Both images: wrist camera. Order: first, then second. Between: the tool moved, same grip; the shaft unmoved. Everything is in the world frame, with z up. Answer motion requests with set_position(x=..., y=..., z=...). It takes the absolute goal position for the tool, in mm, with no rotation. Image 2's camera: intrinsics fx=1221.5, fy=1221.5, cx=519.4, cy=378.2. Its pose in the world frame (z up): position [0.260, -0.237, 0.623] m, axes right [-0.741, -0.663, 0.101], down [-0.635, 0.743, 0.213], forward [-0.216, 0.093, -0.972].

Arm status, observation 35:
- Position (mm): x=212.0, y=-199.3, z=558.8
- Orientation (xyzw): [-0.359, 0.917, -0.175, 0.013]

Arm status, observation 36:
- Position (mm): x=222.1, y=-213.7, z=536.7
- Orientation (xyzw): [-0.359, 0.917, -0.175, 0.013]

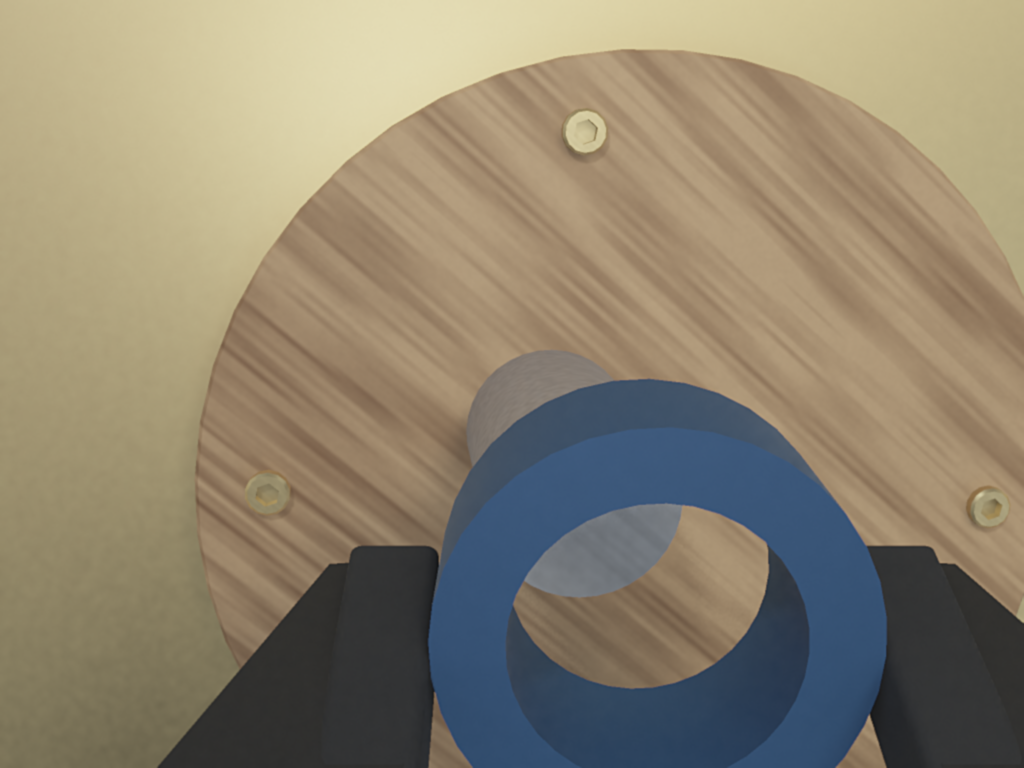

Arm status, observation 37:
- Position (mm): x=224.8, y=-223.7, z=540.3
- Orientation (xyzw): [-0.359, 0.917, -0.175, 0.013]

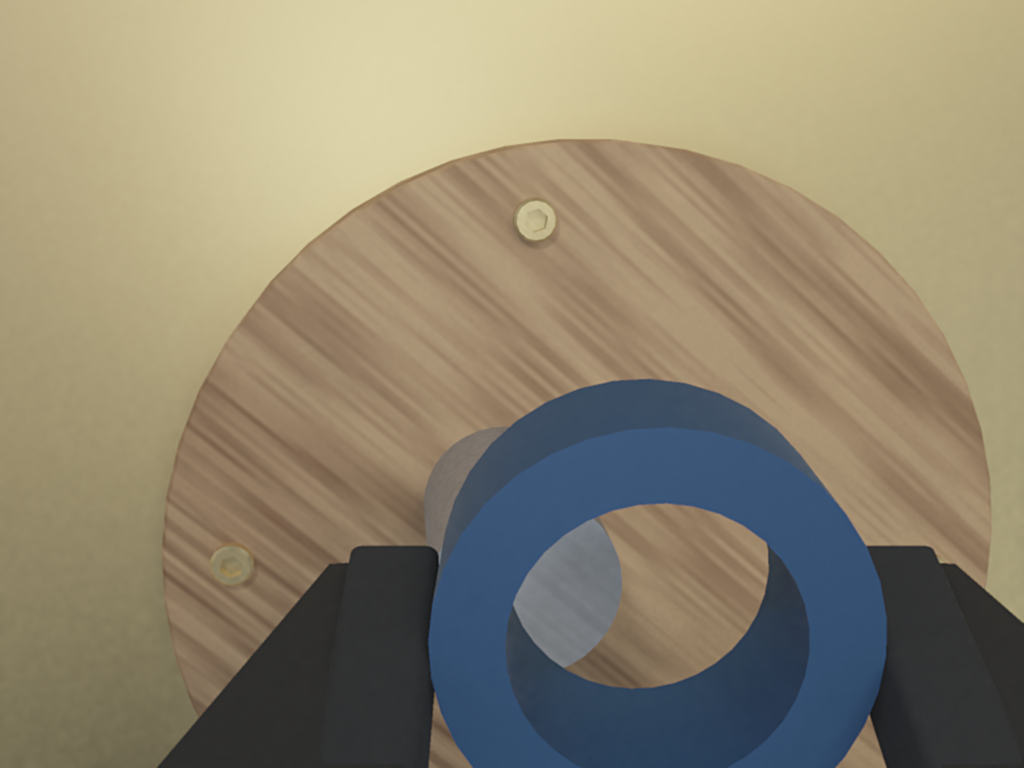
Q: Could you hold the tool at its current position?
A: set_position(x=224.8, y=-223.7, z=540.3)

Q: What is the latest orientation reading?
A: [-0.359, 0.917, -0.175, 0.013]

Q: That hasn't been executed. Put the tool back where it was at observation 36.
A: set_position(x=222.1, y=-213.7, z=536.7)
